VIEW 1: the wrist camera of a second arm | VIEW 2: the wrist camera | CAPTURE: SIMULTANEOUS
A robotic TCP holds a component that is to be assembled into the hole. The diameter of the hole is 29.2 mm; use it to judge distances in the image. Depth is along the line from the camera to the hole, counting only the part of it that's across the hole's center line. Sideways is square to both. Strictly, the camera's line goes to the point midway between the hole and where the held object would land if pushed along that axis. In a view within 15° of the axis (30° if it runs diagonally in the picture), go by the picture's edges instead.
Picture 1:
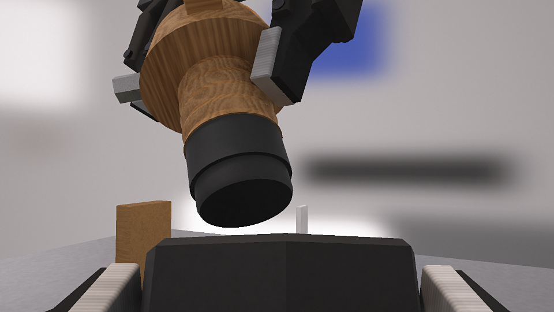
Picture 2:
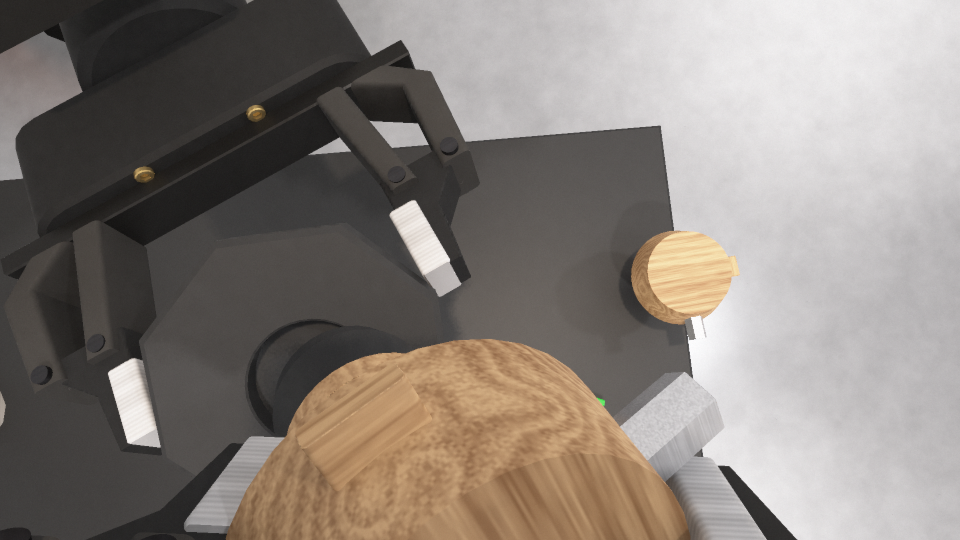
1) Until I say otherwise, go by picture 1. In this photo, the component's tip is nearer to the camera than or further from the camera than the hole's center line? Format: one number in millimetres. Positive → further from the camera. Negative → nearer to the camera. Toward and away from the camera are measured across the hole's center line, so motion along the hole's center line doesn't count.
2.2
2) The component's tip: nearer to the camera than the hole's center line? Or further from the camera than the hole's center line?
Further
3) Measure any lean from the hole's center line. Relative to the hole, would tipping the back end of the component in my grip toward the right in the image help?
Yes
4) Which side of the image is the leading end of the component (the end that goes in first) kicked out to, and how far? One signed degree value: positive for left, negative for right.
-13°
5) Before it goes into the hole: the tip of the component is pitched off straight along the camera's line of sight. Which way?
Toward the lens
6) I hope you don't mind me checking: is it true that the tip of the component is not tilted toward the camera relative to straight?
No
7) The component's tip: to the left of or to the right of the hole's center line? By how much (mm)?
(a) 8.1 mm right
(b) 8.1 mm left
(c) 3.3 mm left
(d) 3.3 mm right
b
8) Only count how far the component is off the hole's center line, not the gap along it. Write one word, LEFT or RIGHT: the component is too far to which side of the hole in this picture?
LEFT
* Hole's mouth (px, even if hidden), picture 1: (274, 247)
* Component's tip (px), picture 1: (247, 205)
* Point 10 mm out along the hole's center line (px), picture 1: (275, 211)
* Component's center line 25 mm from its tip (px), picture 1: (233, 140)
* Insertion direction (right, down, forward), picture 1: [0.00, 0.95, -0.32]
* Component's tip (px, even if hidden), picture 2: (344, 389)
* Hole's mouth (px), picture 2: (314, 384)
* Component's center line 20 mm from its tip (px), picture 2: (374, 433)
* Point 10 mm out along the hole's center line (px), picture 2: (307, 398)
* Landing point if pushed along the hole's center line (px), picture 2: (349, 372)
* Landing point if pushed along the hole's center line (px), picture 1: (245, 248)
